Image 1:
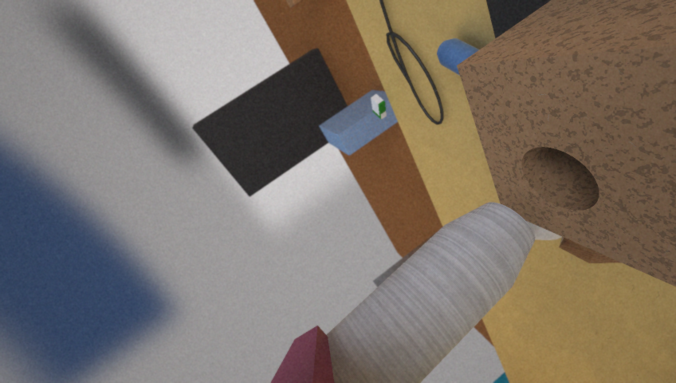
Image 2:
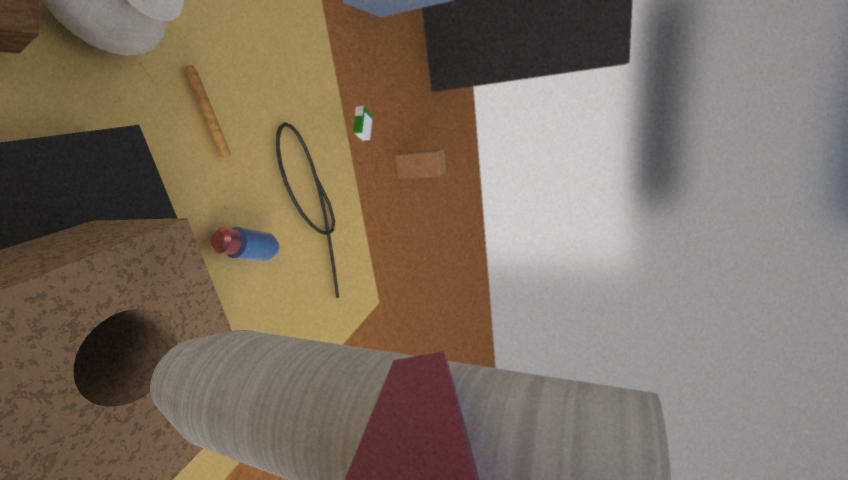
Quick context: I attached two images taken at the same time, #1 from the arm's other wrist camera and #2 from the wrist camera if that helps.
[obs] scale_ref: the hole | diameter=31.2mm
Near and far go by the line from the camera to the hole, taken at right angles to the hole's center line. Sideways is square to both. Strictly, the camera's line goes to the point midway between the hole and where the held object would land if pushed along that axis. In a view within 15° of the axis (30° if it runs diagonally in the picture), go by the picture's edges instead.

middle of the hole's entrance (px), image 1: [556, 179]
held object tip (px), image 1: [507, 223]
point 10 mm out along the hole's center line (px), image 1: [538, 193]
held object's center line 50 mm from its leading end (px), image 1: [414, 315]
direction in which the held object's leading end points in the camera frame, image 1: [0.76, -0.62, 0.18]
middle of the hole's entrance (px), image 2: [131, 355]
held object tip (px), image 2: [189, 375]
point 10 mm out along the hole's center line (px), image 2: [151, 359]
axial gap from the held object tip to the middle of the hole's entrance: 29.9 mm
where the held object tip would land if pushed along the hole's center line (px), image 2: [123, 364]
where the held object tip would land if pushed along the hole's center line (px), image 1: [562, 179]
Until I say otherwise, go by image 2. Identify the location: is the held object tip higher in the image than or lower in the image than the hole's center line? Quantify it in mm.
lower, 2.8 mm
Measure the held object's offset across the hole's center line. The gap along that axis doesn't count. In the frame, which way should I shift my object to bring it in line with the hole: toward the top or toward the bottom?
top
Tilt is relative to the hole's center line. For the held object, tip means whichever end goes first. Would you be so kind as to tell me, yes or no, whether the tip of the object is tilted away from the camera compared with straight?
Yes
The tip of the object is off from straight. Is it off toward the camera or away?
away
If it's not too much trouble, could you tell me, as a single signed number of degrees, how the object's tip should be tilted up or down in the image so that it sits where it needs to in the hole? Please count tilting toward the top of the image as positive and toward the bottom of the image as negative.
-2°
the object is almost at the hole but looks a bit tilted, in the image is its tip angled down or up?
its tip is angled up.
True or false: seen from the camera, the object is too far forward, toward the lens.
True
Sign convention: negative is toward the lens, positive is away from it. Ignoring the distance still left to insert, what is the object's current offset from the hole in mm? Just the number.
-1.1
